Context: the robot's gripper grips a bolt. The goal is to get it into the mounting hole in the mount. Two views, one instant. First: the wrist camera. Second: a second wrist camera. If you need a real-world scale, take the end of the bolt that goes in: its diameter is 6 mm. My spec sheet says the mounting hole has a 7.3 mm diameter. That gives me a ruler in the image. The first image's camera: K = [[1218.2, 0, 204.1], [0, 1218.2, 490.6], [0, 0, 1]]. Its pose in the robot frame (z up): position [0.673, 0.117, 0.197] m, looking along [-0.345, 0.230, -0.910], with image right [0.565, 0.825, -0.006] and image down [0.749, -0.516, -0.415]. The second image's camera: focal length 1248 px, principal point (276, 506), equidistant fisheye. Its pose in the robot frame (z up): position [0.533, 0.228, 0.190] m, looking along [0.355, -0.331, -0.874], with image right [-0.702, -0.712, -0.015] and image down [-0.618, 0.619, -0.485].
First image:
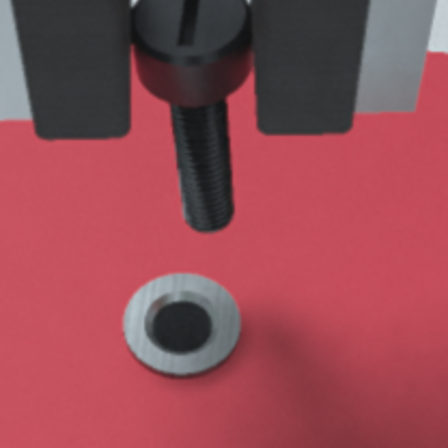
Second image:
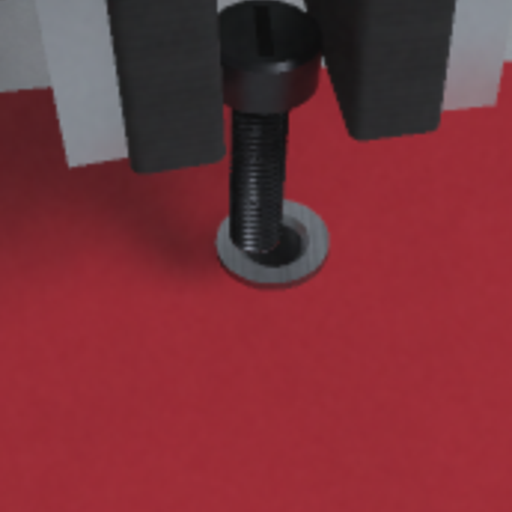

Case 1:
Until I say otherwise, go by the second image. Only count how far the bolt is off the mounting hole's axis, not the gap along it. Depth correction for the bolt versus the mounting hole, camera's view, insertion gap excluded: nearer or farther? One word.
farther

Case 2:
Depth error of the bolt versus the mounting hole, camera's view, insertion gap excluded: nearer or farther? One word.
nearer

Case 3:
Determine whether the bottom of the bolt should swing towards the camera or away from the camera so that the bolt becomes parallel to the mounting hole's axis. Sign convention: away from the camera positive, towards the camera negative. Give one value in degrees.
0.5

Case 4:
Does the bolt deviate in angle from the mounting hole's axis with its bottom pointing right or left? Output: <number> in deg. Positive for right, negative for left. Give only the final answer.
-3.2

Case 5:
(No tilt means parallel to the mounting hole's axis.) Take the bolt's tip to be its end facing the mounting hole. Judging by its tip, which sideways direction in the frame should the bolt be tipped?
Right
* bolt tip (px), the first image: (208, 213)
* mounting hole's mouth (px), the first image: (182, 322)
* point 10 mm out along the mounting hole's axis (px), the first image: (179, 273)
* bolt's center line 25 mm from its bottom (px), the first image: (193, 50)
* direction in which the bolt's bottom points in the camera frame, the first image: [0.06, 0.41, 0.91]
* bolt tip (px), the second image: (255, 235)
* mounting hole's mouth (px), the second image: (272, 239)
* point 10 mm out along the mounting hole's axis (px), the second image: (271, 183)
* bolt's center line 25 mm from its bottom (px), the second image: (262, 66)
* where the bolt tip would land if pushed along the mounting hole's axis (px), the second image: (257, 292)
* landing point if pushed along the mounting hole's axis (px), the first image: (209, 266)
